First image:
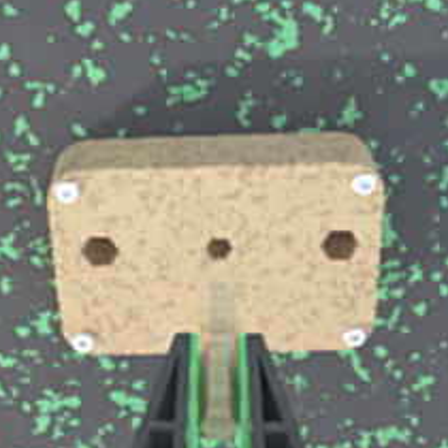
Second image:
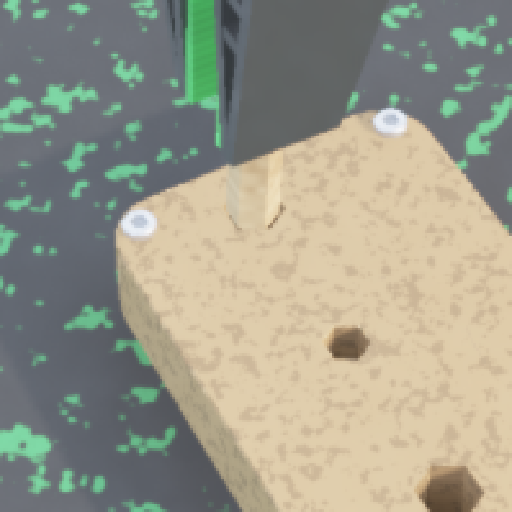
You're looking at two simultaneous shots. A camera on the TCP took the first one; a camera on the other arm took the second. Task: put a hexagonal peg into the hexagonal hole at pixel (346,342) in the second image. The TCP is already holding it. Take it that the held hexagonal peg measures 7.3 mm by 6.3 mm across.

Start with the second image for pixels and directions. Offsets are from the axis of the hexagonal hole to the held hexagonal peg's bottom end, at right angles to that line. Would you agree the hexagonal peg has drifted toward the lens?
Yes

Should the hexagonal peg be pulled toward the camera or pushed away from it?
pushed

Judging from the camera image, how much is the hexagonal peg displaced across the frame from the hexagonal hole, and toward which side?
15 mm toward the left

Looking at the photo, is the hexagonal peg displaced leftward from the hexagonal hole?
Yes
